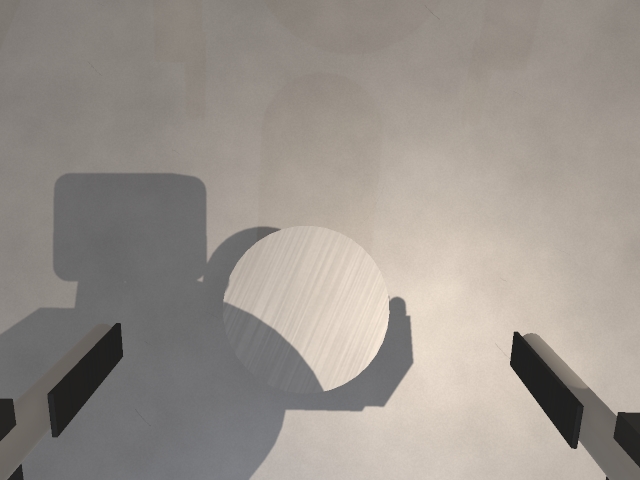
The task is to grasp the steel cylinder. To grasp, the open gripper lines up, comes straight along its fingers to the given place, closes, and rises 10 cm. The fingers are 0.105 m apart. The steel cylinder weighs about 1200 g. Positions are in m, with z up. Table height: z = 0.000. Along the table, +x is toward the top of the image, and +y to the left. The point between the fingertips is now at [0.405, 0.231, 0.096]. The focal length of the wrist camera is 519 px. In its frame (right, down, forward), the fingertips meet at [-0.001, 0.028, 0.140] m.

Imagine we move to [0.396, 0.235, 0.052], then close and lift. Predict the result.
It slips out of the fingers as they lift.

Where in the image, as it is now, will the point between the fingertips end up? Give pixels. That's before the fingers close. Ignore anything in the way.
[306, 359]

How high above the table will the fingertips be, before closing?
0.052 m

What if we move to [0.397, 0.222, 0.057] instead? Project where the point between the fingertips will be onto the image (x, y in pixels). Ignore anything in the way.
[344, 358]

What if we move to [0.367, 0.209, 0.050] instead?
[380, 443]

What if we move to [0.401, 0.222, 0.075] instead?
[347, 353]

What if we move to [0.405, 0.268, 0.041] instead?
[219, 330]

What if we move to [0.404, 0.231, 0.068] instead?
[317, 339]

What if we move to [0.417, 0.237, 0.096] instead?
[295, 298]

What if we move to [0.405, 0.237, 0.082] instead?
[297, 339]

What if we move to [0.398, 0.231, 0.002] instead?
[317, 341]
